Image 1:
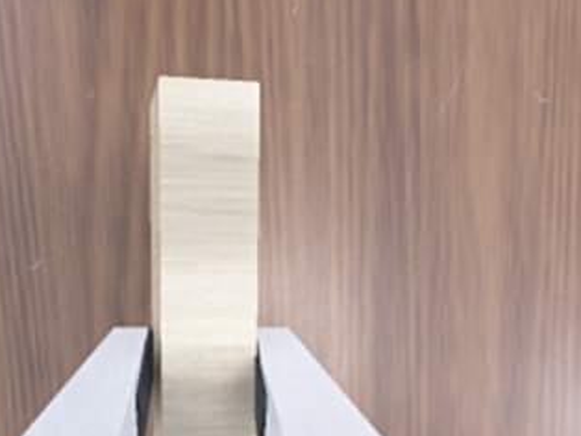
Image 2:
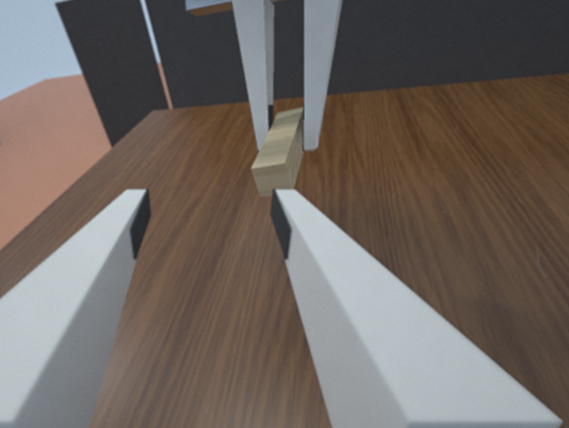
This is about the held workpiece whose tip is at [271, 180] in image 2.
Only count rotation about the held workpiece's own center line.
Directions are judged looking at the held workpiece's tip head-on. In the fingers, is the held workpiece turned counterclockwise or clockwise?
Counterclockwise
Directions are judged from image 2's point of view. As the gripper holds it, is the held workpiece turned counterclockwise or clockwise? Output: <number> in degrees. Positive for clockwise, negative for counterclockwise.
-10
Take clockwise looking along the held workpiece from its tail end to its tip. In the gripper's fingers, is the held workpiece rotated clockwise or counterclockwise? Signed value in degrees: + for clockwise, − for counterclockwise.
10
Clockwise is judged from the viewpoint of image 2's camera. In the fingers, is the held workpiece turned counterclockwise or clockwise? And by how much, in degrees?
Counterclockwise, 10°
